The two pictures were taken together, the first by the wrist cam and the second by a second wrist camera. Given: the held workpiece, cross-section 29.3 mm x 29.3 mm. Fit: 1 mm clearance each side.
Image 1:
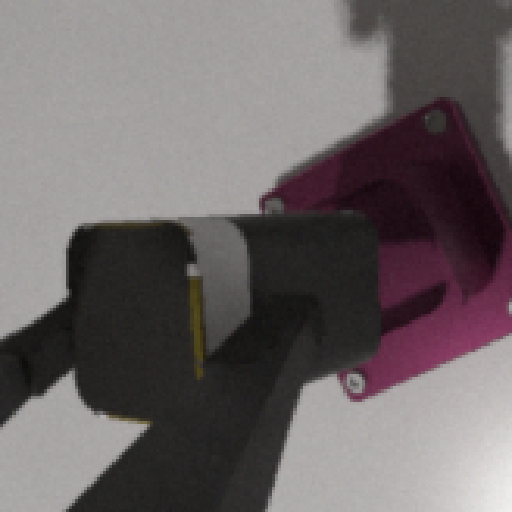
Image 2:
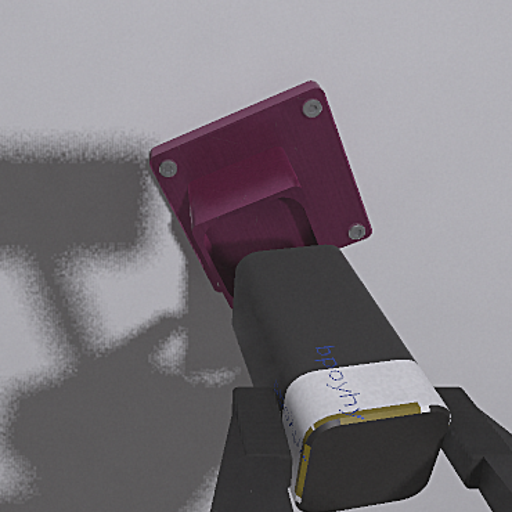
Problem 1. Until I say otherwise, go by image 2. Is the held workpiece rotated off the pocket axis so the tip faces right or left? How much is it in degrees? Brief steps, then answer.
Tip at (285, 290)
50 mm back along its center line: (365, 451)
If it were straight, that would be at (332, 443)
The difference has a component of 30.1 px right
At about 5.12 px/mm, that's 30.1 / 5.12 = 5.9 mm
Its rear end leans asin(5.9 / 50) = 7° that way, so its tip points left
Answer: left, 7°
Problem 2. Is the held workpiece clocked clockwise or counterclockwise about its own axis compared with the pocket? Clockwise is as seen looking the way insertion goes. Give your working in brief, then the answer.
Across its tip, its midline runs from (235, 295) to (334, 284)
Matched to the pocket, that would run from (238, 311) to (332, 268)
So it's rolled about 24° clockwise
Answer: clockwise
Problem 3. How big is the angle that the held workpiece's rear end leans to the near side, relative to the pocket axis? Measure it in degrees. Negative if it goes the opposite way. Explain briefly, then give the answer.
If it were straight, the held workpiece would be seen about 38° from end-on
It's seen about 45° from end-on
Its rear end leans 45 - 38 = 7° to the far side, so its tip points to the near side
Answer: -7
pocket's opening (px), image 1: (367, 264)
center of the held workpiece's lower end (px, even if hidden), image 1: (318, 286)
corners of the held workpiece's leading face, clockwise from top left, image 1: (261, 216), (376, 214), (380, 360), (267, 352)
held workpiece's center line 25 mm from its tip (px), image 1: (240, 301)
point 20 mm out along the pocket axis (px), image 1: (330, 278)
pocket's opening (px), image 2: (264, 251)
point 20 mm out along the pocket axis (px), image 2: (275, 291)
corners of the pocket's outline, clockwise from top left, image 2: (196, 230), (296, 190), (329, 272), (235, 307)
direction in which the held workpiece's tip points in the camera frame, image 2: [-0.17, -0.51, 0.84]
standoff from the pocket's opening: 21.3 mm
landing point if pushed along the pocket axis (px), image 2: (272, 247)
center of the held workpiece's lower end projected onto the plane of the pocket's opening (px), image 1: (358, 270)
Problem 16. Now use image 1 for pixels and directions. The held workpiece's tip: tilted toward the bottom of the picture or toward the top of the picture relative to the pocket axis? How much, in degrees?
down, 6°
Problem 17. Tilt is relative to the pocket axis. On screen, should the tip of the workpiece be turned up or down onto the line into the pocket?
up
